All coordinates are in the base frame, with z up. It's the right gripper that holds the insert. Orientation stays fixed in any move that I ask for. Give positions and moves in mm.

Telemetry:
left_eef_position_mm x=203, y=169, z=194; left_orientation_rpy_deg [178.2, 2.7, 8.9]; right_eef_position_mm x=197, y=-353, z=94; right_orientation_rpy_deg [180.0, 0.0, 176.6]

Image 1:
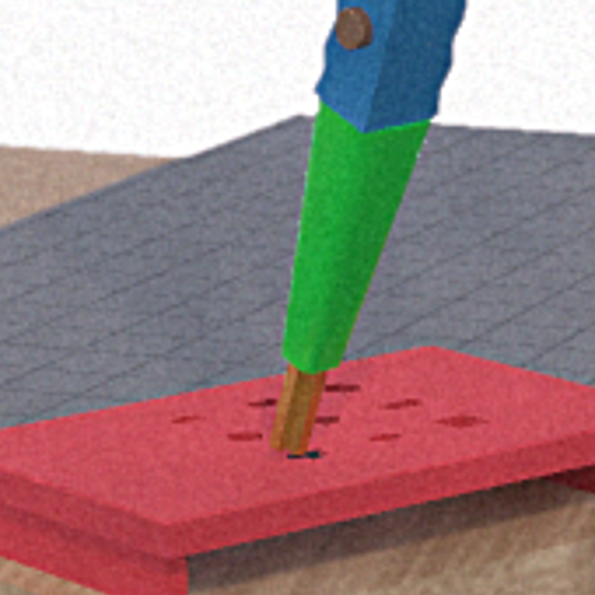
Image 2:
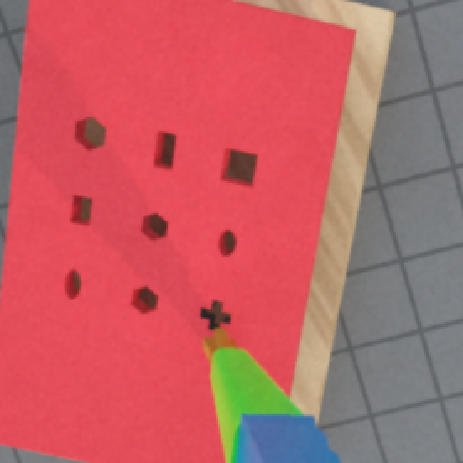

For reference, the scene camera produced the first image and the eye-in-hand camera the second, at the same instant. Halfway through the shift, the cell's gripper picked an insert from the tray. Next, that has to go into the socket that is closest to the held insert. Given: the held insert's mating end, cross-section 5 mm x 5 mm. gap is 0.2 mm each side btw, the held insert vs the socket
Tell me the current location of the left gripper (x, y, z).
x=203, y=169, z=194

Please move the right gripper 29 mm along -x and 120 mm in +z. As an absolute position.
x=168, y=-353, z=214
